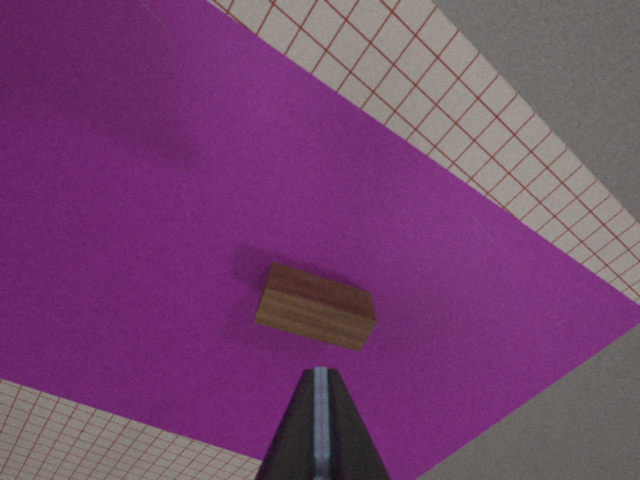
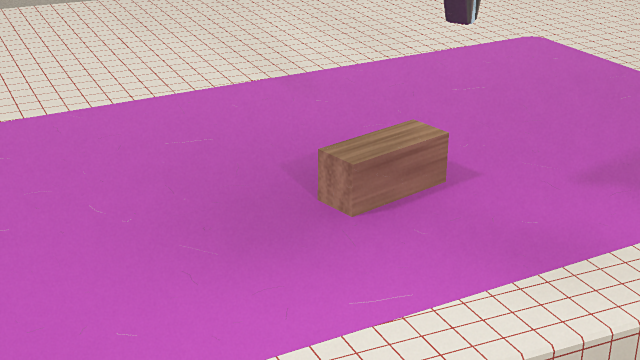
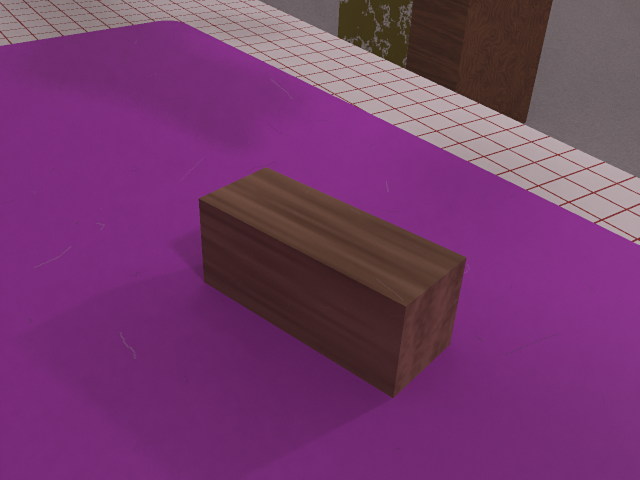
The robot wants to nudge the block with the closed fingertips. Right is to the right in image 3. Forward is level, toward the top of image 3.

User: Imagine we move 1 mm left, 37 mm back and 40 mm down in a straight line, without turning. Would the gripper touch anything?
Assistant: No.
